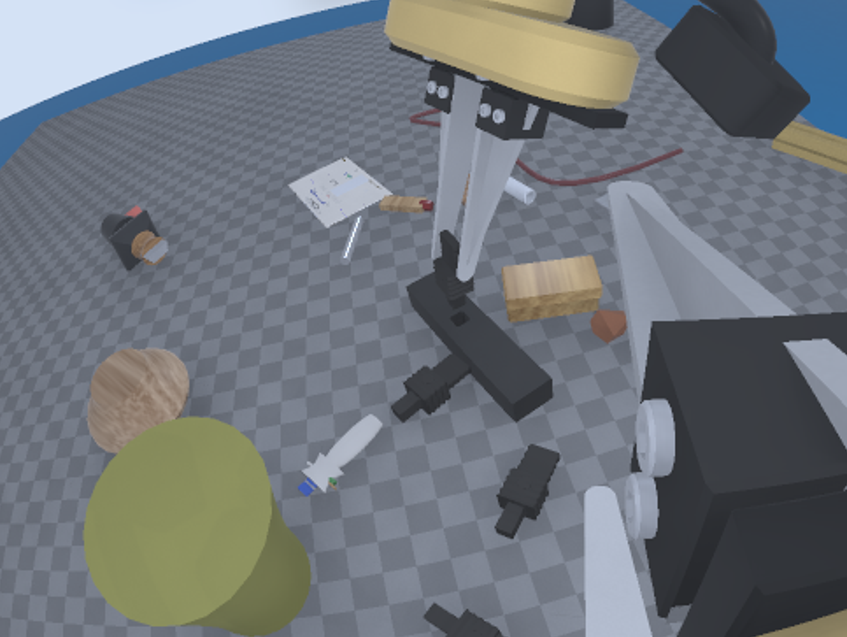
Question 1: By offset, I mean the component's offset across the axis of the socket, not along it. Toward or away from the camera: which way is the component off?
Away from the camera

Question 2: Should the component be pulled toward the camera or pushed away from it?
pulled

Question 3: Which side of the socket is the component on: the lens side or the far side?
the far side

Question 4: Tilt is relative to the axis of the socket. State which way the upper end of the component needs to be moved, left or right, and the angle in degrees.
Left, 4 degrees
